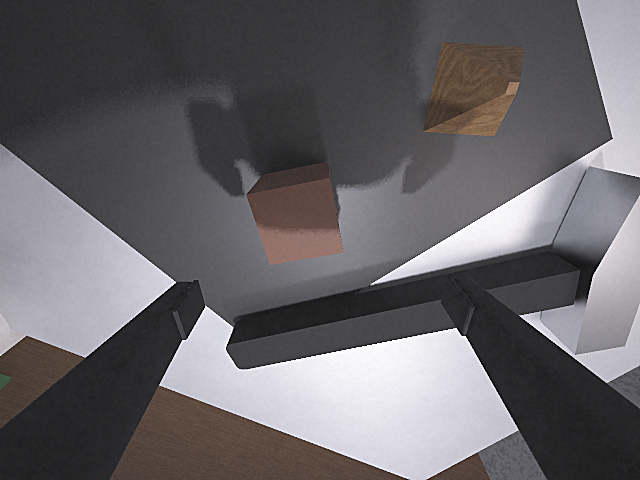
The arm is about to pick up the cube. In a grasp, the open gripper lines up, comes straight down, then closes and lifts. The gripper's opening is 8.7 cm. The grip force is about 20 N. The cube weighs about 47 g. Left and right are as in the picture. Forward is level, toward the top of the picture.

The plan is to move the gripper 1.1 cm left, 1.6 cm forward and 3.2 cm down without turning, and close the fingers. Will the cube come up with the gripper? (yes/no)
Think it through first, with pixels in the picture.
Open fingertips: (198, 219) and (394, 215)
Their height above the table: 4.1 cm
Way in: clear.
Between the pads: nothing. They close 0.4 cm short of it.
Answer: no
